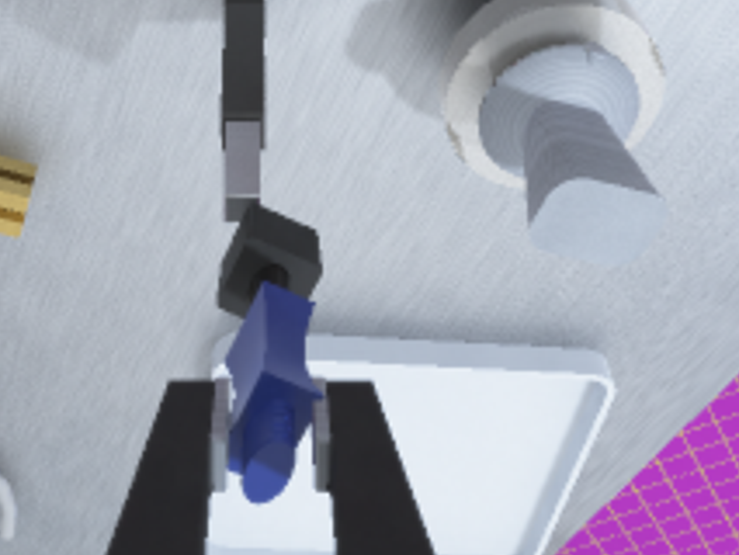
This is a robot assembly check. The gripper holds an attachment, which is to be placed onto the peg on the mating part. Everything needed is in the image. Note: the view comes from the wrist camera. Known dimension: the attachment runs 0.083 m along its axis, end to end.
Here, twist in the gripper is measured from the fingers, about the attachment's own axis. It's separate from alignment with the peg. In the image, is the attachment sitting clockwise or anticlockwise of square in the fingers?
clockwise
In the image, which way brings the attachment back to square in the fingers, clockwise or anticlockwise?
anticlockwise
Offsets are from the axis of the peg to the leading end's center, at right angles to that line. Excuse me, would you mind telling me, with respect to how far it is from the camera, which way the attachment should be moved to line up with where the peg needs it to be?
Nearer the camera
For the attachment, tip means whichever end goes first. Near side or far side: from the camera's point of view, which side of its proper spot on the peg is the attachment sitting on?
Far side
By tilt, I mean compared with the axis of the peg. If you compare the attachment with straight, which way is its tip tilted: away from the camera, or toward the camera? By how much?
Away from the camera, 21.1 degrees
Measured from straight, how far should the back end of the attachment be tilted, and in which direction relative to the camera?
21.1°, away from the camera
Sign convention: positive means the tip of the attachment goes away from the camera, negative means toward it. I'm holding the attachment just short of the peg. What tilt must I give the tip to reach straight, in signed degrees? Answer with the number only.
-21.1
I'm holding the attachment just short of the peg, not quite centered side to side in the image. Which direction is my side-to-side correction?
Leftward.
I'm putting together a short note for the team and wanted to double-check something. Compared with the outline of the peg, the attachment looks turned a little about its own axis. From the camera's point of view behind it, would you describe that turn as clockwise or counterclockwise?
Clockwise
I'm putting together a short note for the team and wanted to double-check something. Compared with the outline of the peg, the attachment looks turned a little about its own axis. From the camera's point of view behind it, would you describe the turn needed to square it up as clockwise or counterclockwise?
Counterclockwise
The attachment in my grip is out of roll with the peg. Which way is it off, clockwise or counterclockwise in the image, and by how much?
Clockwise, by 25.1°.
